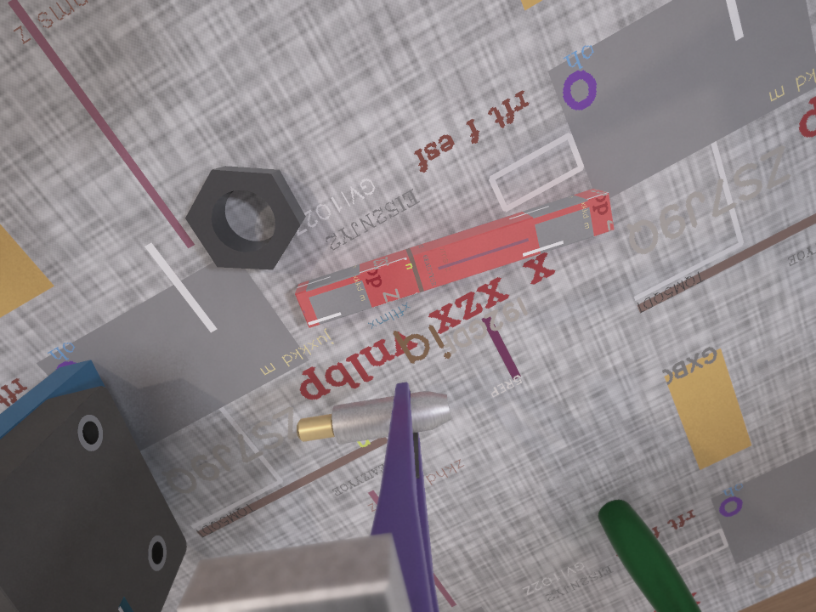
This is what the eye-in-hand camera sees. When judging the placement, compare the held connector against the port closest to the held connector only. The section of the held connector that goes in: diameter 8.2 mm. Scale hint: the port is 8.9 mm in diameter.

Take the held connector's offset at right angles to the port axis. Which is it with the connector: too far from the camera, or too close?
Too close to the camera, 8.9 mm.

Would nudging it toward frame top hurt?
No

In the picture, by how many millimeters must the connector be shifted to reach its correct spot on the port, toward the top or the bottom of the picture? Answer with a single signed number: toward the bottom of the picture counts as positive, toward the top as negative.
-17.5 mm

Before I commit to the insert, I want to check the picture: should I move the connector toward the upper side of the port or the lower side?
Move it toward the upper side in the picture.

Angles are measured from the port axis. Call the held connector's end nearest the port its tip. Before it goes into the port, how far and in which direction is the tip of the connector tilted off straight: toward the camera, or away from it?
4° away from the camera

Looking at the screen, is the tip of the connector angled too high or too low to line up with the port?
Too high

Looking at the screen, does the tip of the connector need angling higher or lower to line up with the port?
Lower

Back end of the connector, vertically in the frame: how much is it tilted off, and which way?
5°, down
